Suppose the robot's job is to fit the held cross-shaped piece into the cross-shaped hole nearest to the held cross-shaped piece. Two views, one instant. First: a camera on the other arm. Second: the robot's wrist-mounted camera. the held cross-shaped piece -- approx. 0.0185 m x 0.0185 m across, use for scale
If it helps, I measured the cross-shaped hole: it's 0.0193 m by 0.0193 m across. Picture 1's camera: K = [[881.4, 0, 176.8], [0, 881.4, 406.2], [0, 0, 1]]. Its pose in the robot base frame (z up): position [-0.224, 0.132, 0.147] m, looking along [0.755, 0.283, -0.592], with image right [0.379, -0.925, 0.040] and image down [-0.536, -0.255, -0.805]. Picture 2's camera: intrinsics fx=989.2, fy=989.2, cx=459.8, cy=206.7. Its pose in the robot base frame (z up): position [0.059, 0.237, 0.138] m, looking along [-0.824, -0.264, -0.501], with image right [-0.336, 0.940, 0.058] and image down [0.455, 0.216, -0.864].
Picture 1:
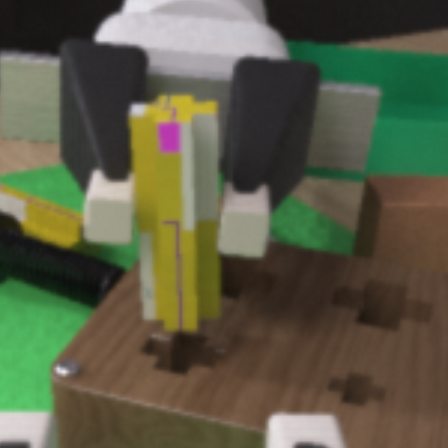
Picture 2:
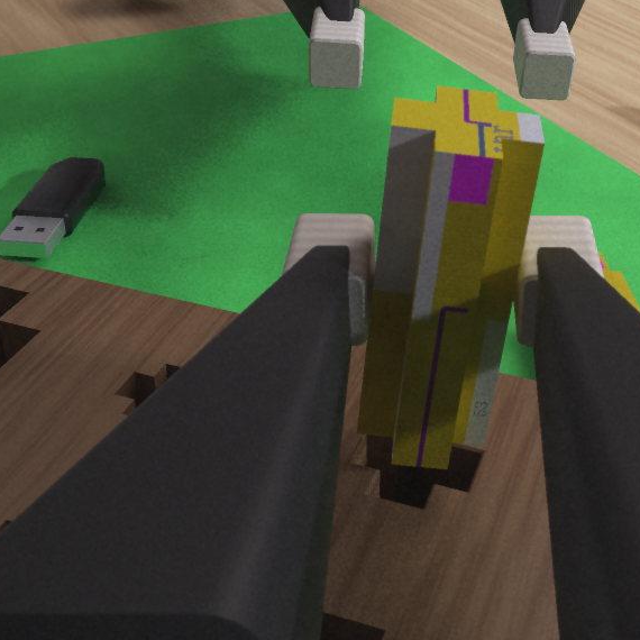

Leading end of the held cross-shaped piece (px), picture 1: (182, 310)
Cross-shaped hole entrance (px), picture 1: (182, 351)
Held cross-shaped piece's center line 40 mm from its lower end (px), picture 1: (175, 152)
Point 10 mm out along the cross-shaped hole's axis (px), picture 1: (183, 317)
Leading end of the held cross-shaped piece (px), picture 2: (421, 420)
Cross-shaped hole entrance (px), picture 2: (415, 455)
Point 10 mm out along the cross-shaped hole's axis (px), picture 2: (418, 406)
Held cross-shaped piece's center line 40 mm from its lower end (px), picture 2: (457, 188)
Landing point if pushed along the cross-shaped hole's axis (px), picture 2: (418, 470)
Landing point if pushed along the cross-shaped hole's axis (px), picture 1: (180, 344)
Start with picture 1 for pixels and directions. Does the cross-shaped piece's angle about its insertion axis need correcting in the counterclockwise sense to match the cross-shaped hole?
No.
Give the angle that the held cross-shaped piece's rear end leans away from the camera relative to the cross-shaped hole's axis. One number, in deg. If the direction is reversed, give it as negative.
+1
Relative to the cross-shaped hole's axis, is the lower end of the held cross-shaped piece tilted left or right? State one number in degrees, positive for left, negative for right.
-4
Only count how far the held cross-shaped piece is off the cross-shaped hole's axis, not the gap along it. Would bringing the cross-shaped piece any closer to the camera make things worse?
No
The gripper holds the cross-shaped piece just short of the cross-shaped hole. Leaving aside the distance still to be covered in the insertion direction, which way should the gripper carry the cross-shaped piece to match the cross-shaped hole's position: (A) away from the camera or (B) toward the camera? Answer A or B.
B
